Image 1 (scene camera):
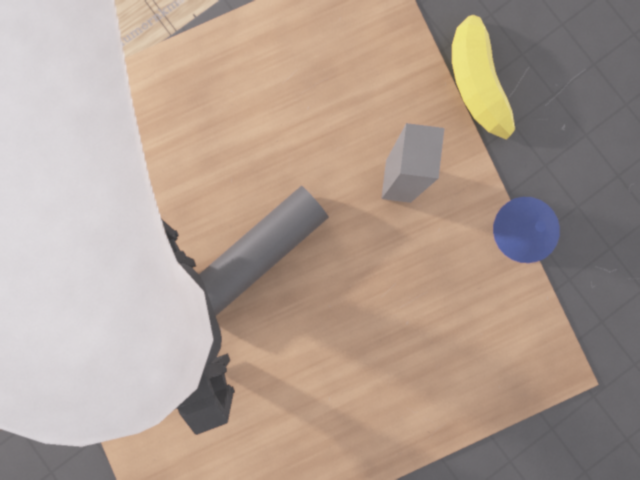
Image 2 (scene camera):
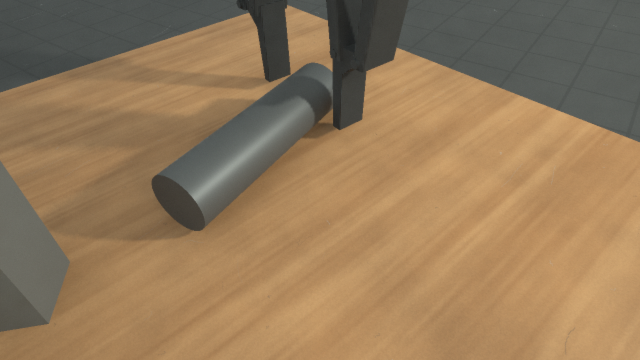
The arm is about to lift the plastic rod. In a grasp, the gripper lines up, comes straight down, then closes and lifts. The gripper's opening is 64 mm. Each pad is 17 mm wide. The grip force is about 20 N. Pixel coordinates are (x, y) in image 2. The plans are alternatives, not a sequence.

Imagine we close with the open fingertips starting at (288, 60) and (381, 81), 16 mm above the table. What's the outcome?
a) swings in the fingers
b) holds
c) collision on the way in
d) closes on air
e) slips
d

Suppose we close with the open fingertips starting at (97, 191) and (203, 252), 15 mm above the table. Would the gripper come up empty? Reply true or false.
true

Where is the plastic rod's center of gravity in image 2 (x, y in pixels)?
(260, 135)

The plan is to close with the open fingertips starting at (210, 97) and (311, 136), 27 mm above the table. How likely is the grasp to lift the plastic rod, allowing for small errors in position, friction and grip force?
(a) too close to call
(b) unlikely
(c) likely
b

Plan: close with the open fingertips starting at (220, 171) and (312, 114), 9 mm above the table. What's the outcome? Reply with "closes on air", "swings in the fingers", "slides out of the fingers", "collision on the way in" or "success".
collision on the way in

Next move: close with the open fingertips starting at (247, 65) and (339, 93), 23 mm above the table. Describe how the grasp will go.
It slips out of the fingers as they lift.

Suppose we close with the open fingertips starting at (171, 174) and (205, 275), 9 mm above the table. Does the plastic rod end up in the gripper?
No

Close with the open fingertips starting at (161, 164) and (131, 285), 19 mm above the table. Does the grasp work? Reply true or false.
false
